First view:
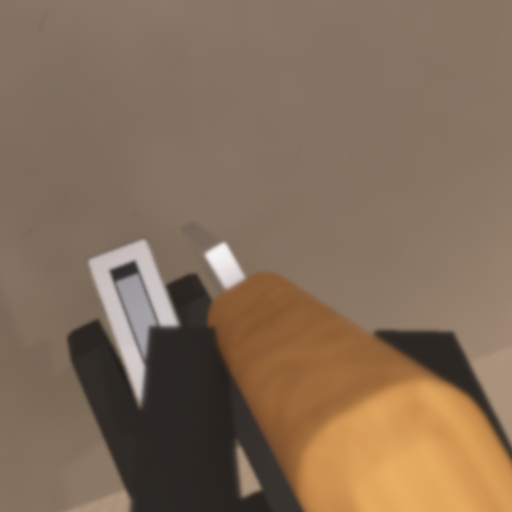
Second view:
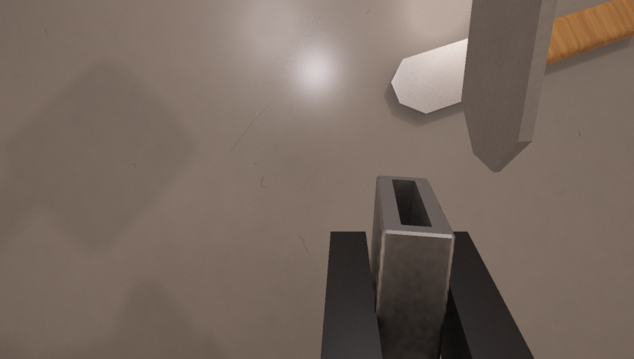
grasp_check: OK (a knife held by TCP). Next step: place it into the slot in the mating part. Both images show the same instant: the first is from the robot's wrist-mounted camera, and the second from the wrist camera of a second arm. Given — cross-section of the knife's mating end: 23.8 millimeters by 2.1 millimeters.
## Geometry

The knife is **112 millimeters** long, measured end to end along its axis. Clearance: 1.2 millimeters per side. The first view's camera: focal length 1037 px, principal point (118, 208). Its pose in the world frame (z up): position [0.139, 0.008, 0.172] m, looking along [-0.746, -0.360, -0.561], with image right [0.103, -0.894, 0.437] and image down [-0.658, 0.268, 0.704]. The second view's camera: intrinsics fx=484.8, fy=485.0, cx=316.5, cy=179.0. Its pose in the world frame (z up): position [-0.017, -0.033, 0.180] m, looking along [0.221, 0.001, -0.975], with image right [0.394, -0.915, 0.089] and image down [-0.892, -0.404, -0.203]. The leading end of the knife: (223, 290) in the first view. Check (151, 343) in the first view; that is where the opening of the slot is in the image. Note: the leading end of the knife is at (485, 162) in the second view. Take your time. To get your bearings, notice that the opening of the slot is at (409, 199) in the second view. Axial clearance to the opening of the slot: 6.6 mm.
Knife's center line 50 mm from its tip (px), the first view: (268, 344)
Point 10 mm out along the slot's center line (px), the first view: (151, 343)
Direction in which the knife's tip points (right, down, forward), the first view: [0.01, -0.03, 1.00]
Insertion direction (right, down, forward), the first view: [0.03, 0.13, 0.99]
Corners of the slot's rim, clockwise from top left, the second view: (391, 179), (414, 180), (432, 227), (401, 224)
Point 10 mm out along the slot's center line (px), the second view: (414, 142)
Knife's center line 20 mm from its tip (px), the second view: (502, 44)
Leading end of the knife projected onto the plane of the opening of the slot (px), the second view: (480, 198)
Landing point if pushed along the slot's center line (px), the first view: (220, 292)
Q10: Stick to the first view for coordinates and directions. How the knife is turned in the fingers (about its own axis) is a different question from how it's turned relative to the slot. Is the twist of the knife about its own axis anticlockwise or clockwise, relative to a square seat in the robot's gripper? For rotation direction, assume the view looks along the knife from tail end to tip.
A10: Anticlockwise
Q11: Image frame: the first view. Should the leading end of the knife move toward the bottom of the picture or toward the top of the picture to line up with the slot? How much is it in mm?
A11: Down, 8.0 mm
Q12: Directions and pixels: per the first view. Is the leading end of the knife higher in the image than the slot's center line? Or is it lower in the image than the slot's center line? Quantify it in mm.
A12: Higher, 8.0 mm
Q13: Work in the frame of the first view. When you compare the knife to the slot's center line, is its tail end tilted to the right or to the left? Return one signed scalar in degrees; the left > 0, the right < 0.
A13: -1
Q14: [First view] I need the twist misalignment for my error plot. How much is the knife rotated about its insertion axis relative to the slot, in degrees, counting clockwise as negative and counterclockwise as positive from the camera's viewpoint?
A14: 10°
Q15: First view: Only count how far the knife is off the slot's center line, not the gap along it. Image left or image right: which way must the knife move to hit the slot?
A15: Image left
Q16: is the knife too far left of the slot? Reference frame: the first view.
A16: no
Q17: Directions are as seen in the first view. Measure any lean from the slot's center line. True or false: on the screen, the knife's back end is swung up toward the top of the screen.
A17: False
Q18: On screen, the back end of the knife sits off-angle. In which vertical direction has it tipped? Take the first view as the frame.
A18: Down
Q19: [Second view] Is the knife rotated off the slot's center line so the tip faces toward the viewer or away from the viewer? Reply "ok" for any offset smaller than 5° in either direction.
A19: Away
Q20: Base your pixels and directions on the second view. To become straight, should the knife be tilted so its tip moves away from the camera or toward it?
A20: It should be tilted so its tip moves toward the camera.
